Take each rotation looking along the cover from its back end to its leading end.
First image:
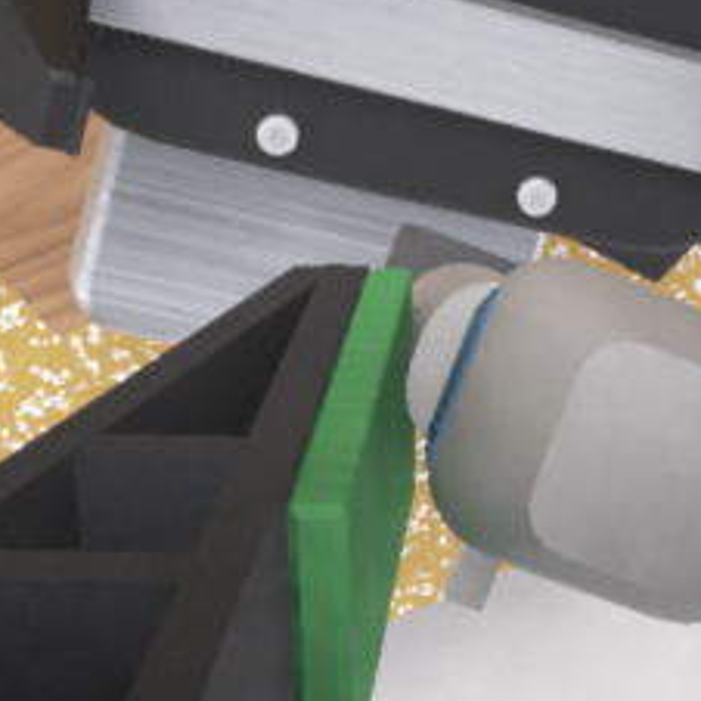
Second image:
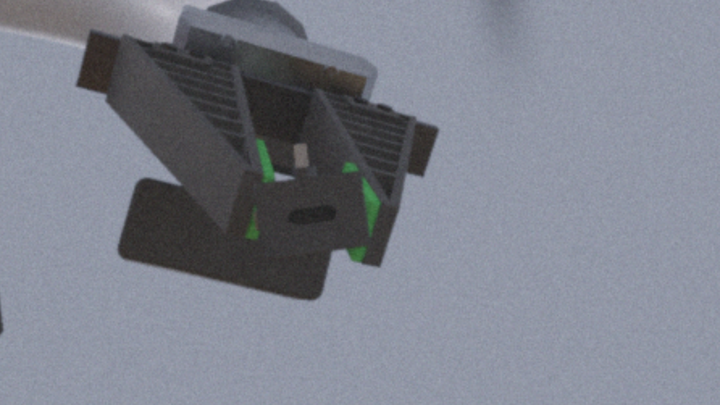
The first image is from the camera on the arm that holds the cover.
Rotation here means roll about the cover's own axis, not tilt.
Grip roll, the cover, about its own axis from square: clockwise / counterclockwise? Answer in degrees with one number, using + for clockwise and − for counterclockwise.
21
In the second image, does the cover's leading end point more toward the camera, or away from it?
Toward
